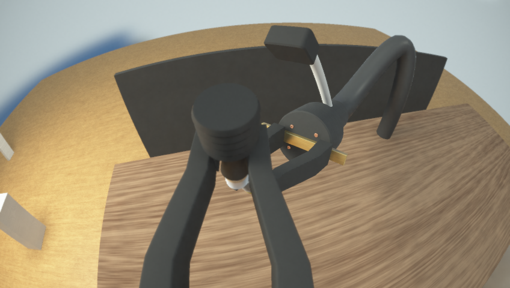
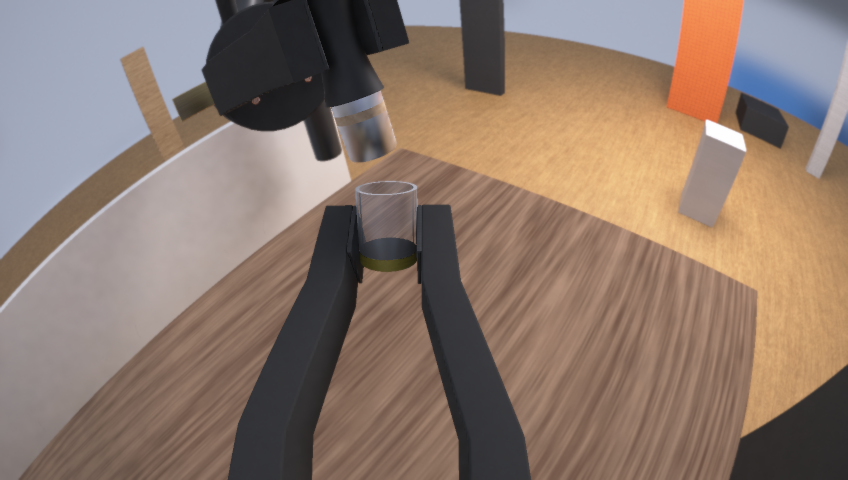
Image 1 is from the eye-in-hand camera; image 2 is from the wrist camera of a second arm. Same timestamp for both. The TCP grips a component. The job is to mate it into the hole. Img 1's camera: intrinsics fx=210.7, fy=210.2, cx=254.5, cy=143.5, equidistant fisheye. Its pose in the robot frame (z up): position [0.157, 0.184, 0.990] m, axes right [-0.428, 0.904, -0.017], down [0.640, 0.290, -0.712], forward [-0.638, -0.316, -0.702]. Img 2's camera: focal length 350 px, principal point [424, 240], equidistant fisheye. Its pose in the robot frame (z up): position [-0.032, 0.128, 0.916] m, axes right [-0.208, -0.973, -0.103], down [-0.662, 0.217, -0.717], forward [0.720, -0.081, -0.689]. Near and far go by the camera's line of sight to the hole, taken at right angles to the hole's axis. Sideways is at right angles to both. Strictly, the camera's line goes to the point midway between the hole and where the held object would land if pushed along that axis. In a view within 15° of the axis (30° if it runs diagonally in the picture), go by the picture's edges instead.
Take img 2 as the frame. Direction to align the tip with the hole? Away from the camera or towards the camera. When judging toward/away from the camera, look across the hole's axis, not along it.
Towards
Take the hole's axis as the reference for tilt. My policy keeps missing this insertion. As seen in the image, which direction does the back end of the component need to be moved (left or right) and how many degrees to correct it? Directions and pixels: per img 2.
Right, 16.0 degrees
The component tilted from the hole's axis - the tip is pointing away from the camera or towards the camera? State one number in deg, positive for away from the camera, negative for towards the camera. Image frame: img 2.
10.9
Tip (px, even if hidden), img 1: [237, 179]
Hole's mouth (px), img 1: [243, 173]
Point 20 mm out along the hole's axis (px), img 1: [233, 163]
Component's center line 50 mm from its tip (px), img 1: [231, 144]
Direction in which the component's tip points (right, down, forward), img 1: [-0.01, 0.54, 0.84]
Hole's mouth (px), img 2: [386, 187]
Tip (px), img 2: [373, 152]
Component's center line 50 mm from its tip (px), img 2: [328, 15]
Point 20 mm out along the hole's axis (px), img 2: [384, 127]
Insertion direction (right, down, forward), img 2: [0.00, 0.93, 0.37]
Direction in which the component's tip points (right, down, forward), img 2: [0.25, 0.80, 0.55]
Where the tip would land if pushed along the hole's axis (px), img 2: [374, 182]
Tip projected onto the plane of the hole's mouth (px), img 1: [242, 183]
